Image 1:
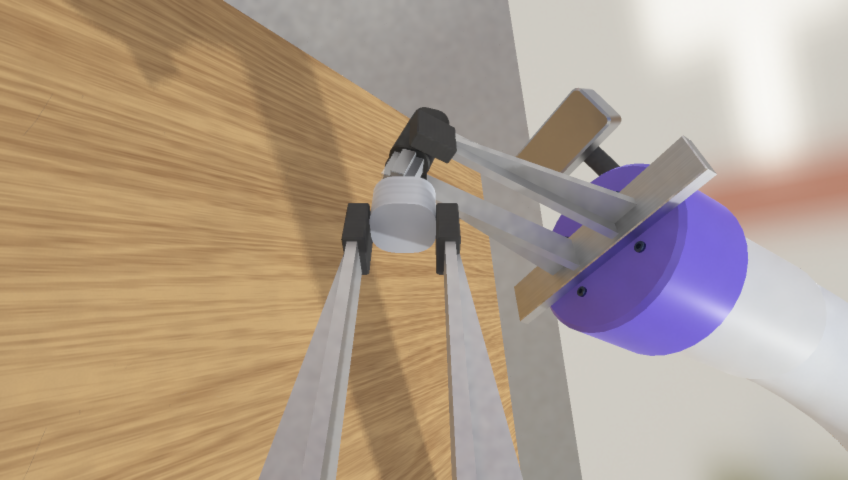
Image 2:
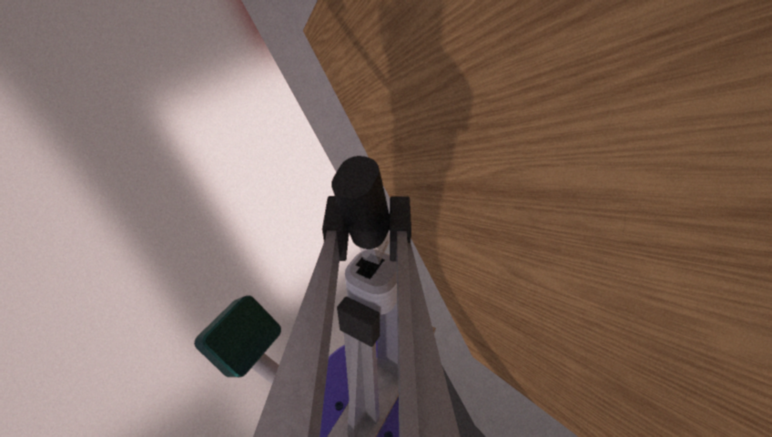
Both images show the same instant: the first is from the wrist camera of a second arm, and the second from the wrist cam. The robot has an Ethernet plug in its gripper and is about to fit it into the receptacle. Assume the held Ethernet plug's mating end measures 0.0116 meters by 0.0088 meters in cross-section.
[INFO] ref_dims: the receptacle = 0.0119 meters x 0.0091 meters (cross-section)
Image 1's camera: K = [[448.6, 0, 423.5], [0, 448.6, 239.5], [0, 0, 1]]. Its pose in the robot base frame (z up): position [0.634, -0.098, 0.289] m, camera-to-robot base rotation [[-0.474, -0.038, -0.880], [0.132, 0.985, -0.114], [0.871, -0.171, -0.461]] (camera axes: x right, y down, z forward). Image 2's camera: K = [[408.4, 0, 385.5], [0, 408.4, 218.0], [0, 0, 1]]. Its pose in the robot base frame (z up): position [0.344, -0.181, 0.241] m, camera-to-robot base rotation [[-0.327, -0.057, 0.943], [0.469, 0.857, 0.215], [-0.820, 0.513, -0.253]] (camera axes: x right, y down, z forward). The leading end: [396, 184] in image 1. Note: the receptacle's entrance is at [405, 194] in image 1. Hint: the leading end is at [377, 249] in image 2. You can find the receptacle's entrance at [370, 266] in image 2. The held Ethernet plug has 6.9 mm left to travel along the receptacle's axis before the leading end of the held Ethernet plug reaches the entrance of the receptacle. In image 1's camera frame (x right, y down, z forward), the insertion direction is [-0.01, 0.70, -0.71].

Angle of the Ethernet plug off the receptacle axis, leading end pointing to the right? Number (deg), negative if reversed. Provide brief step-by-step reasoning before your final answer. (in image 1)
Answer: Leading end at [396, 184]
20 mm back along its center line: [412, 154]
If it were straight, that would be at [398, 153]
The difference has a component of 14.0 px to the right
At about 2.56 px/mm, that's 14.0 / 2.56 = 5.5 mm
Its tail end leans asin(5.5 / 20) = 16° that way, so its leading end points to the left
Answer: -16
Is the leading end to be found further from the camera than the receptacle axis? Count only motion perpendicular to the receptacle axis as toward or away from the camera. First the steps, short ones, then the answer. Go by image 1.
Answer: Image 1: leading end at [396, 184], receptacle at [405, 194]
Image 2: leading end at [377, 249], receptacle at [370, 266]
Let g be the gap along the axis, d the offset away from image 1's camera, and s the offset to the right in image 1
s ≈ -3.7 mm
In image 1 it looks 3.3 mm out along the axis: 0.63 g - 0.78 d - 0.01 s = 3.3
In image 2 it looks 3.0 mm across the axis (right is positive): 0.88 d - 0.47 s = 3.0
Solving: g = 7.0 mm, d = 1.4 mm
Answer: Yes
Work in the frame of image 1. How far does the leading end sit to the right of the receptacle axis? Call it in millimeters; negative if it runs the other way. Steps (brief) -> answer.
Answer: Leading end at [396, 184], receptacle at [405, 194]
Gap along the axis ≈ 6.9 mm
Pushed straight in, it lands at [395, 196]
Its miss has a component of 10.5 px to the left
Scale that way ≈ 2.88 px/mm
Offset = 10.5 / 2.88 = 3.6 mm
Answer: -3.6
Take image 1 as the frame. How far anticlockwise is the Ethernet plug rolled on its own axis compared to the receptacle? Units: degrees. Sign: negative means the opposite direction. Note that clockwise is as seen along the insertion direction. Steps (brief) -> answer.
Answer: Across its leading end, its midline runs from [380, 180] to [411, 188]
Matched to the receptacle, that would run from [380, 182] to [411, 187]
So it's rolled about 6° anticlockwise
Answer: 6
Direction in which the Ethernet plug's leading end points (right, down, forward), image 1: [-0.28, 0.67, -0.69]
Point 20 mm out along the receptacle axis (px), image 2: [369, 230]
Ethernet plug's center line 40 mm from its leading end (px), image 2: [359, 189]
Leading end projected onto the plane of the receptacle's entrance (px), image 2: [377, 261]
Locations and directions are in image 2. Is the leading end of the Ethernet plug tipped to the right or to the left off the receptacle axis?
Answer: Right
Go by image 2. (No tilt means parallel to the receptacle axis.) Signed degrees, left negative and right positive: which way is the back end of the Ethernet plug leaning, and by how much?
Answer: -8°
